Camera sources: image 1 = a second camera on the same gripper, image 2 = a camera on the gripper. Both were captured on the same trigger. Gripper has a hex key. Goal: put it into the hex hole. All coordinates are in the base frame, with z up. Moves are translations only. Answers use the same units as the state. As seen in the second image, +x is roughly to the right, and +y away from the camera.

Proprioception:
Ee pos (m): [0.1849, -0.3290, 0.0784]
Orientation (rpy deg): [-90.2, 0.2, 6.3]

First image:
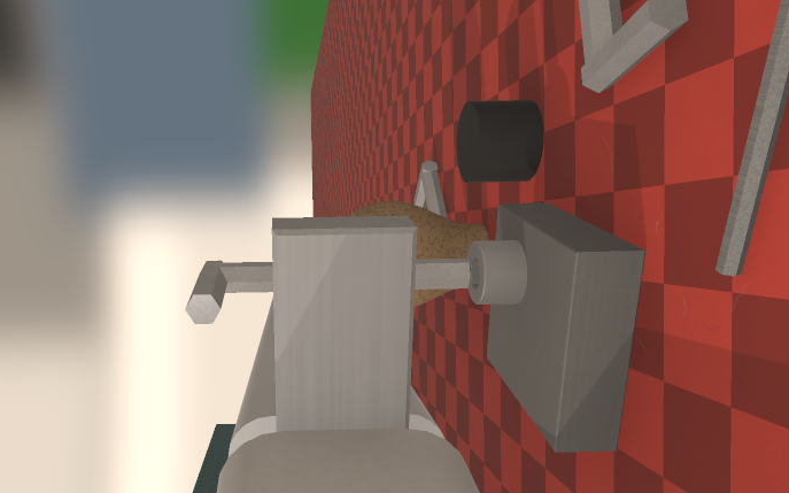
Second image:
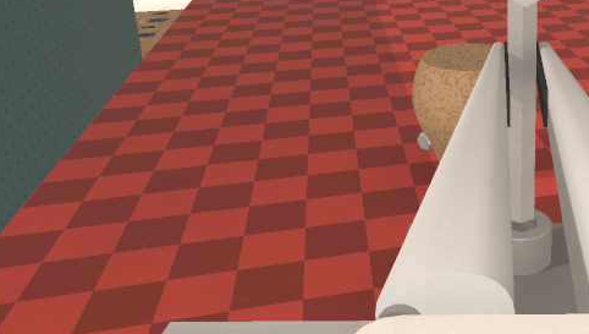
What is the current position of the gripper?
[0.1849, -0.3290, 0.0784]
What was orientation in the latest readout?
[-90.2, 0.2, 6.3]
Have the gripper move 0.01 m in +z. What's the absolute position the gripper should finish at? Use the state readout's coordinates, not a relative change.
[0.1849, -0.3290, 0.0884]
